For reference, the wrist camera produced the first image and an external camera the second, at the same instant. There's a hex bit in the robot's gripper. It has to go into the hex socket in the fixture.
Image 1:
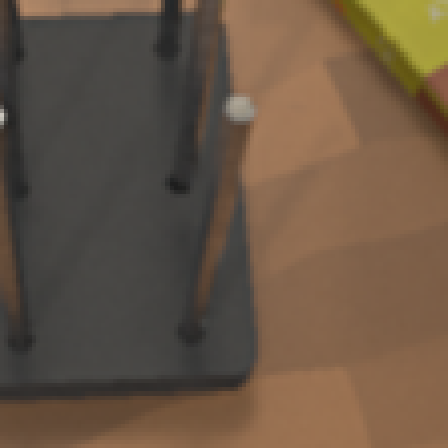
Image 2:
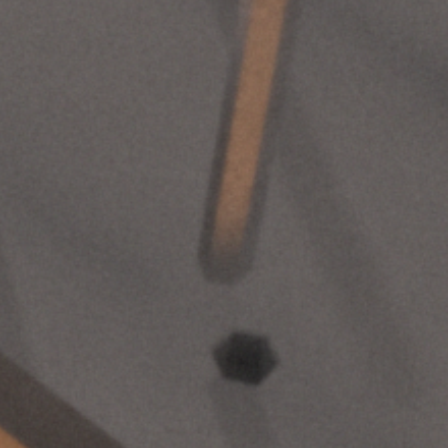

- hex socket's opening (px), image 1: (178, 182)
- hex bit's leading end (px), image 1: (183, 176)
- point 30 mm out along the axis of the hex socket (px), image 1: (192, 91)
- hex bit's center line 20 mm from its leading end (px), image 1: (192, 115)
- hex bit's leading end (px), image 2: (224, 266)
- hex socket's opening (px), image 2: (245, 356)
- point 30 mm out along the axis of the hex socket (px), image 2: (298, 89)
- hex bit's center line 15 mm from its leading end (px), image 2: (248, 131)
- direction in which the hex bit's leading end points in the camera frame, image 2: [0.00, 0.57, 0.82]
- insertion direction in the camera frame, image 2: [0.00, 0.57, 0.82]
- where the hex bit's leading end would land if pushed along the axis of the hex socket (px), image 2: (212, 332)
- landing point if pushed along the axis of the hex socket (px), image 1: (180, 197)
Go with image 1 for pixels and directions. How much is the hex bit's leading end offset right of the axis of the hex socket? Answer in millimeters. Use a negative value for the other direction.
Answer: 1
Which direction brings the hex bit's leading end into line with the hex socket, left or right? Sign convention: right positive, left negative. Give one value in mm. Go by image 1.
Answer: -1
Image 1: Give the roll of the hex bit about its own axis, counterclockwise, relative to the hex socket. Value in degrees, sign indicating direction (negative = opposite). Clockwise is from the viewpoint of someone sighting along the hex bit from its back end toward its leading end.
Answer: -3
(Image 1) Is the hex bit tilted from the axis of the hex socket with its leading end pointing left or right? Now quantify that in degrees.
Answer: 0°
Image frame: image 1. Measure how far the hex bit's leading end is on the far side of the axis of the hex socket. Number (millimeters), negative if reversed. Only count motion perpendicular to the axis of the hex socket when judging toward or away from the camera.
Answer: -3
